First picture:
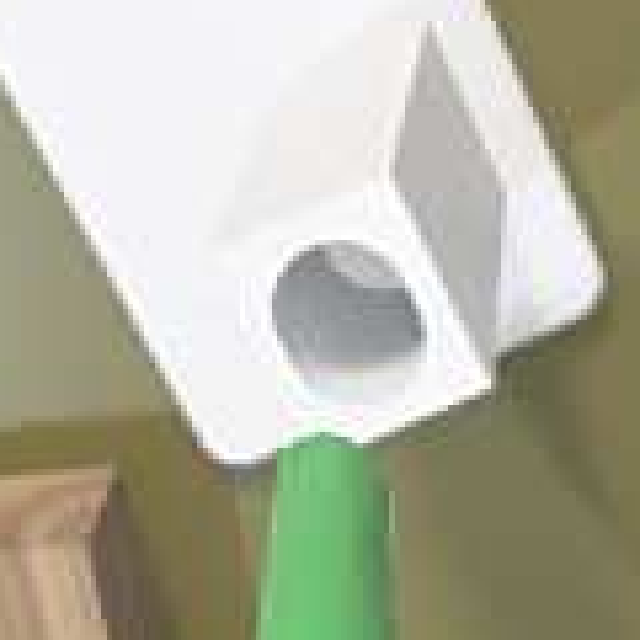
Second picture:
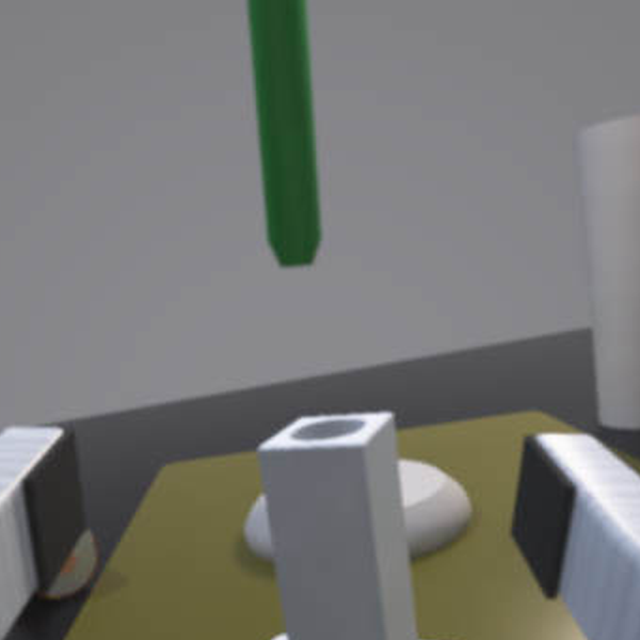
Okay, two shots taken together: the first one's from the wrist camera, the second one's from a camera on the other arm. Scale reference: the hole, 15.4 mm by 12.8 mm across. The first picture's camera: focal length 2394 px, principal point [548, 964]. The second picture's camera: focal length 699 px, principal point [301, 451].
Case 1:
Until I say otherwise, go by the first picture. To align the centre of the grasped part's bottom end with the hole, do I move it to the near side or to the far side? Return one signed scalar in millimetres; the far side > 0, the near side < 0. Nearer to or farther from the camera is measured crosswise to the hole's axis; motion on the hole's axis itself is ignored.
-3

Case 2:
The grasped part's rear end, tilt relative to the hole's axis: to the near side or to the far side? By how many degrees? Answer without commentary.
near side, 2°

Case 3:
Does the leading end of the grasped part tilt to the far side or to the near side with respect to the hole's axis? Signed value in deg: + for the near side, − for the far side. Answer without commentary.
-2

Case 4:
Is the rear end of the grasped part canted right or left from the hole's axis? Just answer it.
right

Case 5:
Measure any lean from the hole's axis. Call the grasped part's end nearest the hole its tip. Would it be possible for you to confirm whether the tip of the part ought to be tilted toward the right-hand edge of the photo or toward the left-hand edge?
It ought to be tilted toward the right-hand edge.

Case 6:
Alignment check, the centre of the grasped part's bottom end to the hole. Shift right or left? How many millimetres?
left, 2 mm
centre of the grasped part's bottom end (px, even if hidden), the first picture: [335, 476]
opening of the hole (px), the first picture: [349, 325]
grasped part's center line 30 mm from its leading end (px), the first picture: [328, 628]
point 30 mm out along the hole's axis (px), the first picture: [319, 447]
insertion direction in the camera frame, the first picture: [0.01, -0.54, 0.84]
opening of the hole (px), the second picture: [328, 429]
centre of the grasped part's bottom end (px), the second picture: [296, 266]
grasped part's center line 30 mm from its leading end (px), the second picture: [281, 56]
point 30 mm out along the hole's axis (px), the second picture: [304, 250]
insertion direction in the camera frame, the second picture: [0.14, 0.96, 0.24]
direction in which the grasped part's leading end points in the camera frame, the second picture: [0.08, 0.96, 0.28]
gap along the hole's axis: 28 mm
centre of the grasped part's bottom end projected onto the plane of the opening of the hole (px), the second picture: [319, 434]
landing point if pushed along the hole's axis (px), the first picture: [361, 360]
